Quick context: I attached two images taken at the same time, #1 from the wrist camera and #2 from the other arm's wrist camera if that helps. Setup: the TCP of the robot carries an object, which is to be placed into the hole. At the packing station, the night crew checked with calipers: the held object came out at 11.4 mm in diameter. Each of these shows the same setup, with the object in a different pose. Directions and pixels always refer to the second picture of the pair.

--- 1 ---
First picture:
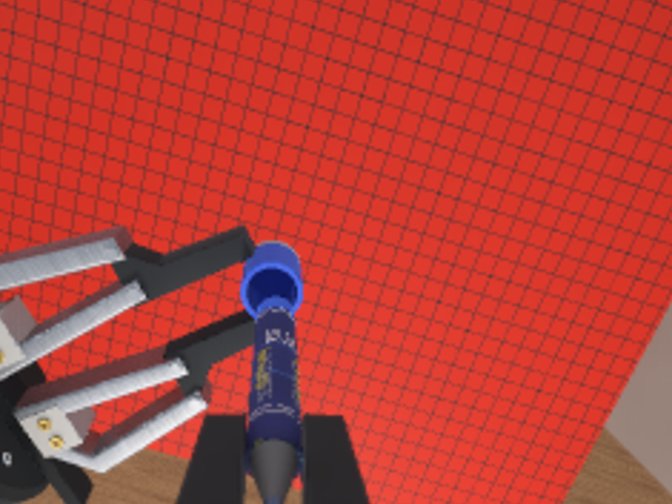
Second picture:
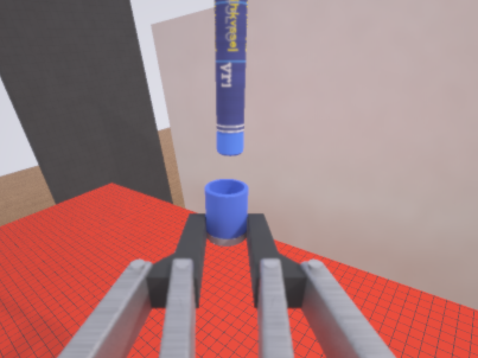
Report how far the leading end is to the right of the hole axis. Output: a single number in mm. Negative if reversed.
1.5
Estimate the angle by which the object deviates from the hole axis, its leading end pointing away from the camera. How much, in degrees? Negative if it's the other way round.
0
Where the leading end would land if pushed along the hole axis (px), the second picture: (229, 186)

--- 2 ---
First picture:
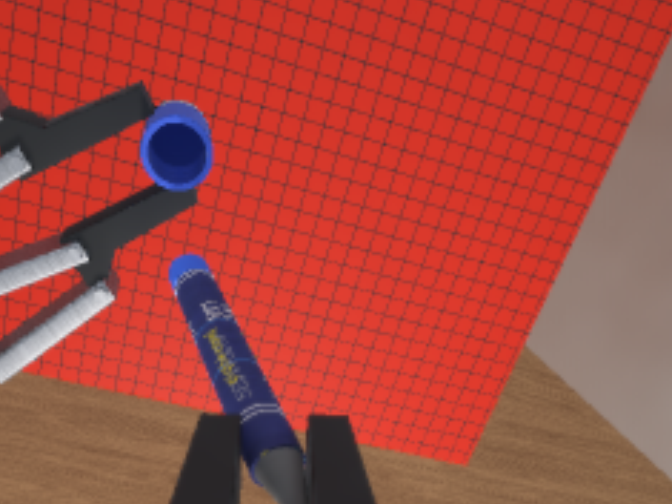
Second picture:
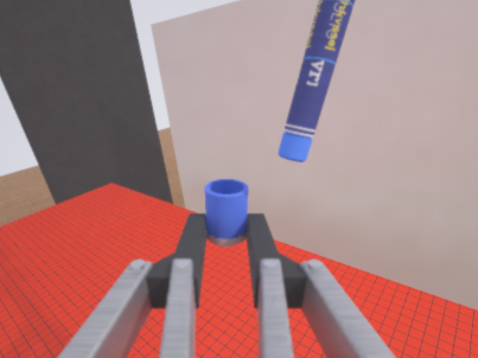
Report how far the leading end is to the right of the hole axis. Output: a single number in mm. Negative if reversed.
26.5
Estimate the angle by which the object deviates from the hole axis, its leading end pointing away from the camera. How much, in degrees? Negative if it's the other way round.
-9
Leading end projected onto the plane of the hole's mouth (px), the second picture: (286, 196)
